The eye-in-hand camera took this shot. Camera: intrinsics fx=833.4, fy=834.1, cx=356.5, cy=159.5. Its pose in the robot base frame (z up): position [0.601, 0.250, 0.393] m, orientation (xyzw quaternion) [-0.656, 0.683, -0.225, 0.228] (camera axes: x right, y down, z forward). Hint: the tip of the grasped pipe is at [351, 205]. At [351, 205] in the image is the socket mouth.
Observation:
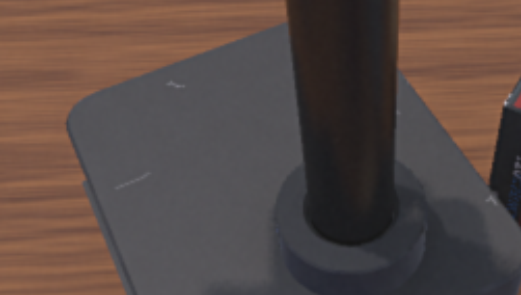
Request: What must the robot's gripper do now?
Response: It's lined up and straight, so guide it straight in.

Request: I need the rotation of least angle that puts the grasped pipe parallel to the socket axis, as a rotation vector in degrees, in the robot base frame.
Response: [0, 0, 0]

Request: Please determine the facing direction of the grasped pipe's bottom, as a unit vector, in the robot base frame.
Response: [0.00, 0.00, -1.00]

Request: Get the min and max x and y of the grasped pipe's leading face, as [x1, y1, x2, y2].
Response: [309, 171, 393, 241]

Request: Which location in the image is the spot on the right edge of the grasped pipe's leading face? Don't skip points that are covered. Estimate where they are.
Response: [393, 203]

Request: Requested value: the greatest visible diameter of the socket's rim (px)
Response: 86 px

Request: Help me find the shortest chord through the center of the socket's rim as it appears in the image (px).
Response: 71 px

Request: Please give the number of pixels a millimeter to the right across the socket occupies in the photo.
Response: 6.1

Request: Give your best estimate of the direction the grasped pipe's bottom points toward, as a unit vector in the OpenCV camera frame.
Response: [0.02, 0.60, 0.80]

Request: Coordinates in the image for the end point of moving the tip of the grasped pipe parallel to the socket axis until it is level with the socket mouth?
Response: [351, 205]

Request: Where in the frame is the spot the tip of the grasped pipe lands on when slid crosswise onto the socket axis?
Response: [351, 205]

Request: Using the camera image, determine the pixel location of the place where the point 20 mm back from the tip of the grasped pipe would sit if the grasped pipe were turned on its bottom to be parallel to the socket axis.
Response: [348, 127]
